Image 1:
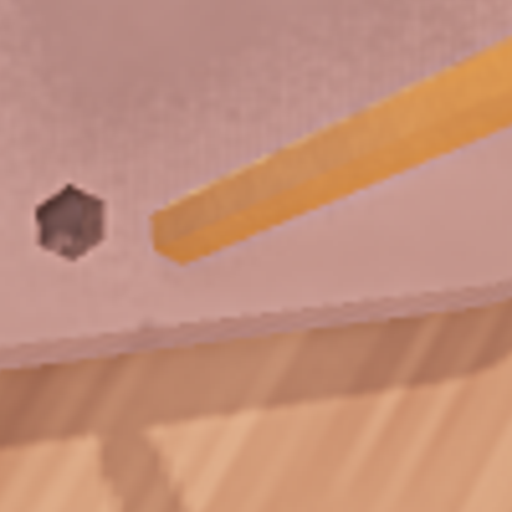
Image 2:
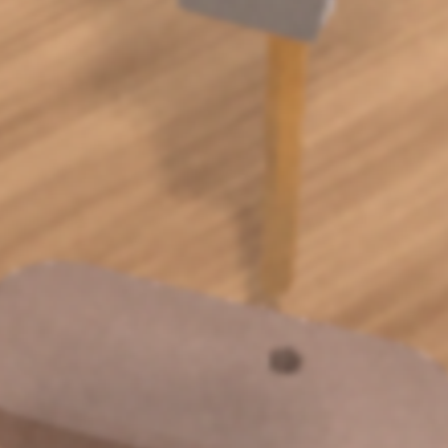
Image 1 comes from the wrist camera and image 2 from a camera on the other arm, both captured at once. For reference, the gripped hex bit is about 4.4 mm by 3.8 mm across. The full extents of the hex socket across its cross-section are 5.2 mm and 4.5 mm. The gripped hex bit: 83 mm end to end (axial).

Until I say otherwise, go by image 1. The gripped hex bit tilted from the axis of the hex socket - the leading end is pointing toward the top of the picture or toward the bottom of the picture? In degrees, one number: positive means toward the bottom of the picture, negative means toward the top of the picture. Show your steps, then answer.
Leading end at (178, 232)
30 mm back along its center line: (384, 138)
If it were straight, that would be at (368, 260)
The difference has a component of 123.8 px toward the top of the picture
At about 18.45 px/mm, that's 123.8 / 18.45 = 6.7 mm
Its back end leans asin(6.7 / 30) = 13° that way, so its leading end points toward the bottom of the picture
Answer: 13
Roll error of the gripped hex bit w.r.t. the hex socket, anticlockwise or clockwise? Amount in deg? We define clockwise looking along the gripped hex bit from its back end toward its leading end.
clockwise, 2 degrees
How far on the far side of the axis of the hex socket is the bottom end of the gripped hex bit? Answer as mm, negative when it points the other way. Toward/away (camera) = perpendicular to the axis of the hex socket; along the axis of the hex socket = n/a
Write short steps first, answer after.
Image 1: leading end at (178, 232), hex socket at (71, 223)
Image 2: leading end at (277, 283), hex socket at (284, 361)
Let g be the gap along the axis, d the offset away from image 1's camera, and s the offset downward in image 1
s ≈ -0.5 mm
In image 1 it looks 6.5 mm out along the axis: 0.29 g + 0.96 d = 6.5
In image 2 it looks 9.1 mm out along the axis: 0.66 g + 0.26 d + 0.7 s = 9.1
Solving: g = 13.2 mm, d = 2.8 mm
Answer: 2.8
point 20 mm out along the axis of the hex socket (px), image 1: (171, 238)
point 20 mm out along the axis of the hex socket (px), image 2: (307, 250)
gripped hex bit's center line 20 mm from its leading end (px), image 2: (281, 188)
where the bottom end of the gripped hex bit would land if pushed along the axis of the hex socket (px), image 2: (264, 354)
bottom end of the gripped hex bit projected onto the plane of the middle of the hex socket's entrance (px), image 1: (113, 222)
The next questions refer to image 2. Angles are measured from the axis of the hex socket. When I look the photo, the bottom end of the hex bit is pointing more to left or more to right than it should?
right
